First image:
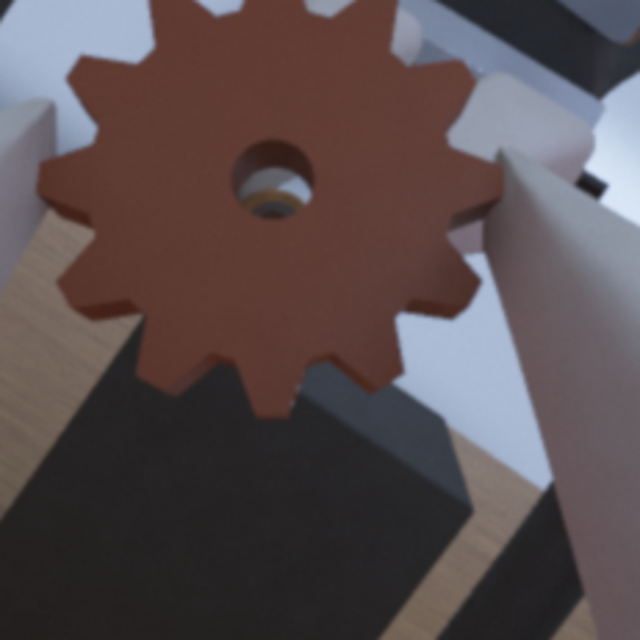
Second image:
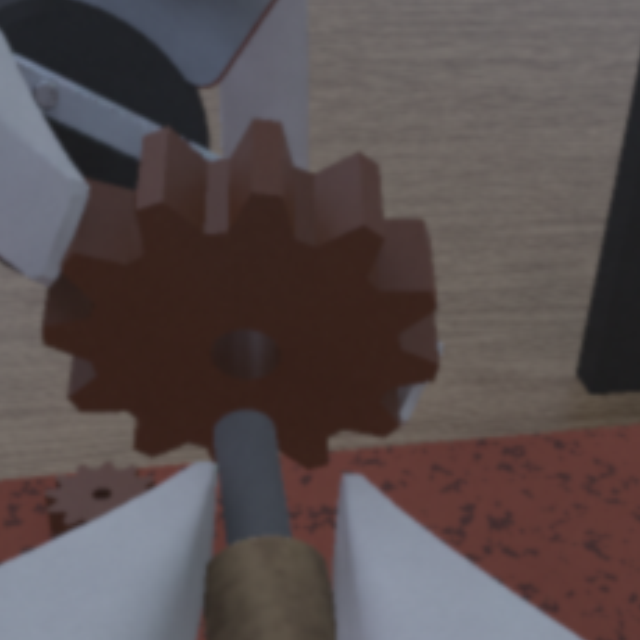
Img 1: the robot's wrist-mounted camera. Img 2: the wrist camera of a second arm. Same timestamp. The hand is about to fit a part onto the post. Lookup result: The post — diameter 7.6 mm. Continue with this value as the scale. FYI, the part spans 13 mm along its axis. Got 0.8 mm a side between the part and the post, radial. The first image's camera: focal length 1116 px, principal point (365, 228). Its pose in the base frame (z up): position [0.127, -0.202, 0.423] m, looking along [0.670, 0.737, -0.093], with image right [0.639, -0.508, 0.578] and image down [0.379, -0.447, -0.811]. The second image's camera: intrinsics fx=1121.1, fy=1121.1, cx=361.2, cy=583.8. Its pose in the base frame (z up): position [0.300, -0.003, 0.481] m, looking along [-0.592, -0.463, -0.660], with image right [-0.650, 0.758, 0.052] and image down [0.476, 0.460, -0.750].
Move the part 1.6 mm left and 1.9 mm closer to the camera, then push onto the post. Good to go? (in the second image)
No. That move goes the wrong way. Swing the part's tail end 7.0° left and 5.7° farther from the camera, pivoting on its leading end. Move the part 1.6 mm left and 1.9 mm farther from the camera. Then slide it straight on.
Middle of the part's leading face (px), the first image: (274, 204)
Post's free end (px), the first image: (273, 228)
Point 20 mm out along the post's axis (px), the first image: (275, 221)
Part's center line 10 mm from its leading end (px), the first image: (273, 185)
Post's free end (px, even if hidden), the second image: (243, 424)
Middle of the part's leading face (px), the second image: (245, 355)
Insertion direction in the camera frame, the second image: [0.16, 0.78, -0.61]
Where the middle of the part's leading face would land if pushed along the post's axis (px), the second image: (254, 411)
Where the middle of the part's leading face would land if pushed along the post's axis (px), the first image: (274, 209)

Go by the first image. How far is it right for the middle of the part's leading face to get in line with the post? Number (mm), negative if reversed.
0.0

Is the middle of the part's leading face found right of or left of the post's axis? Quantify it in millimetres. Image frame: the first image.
0.0 mm
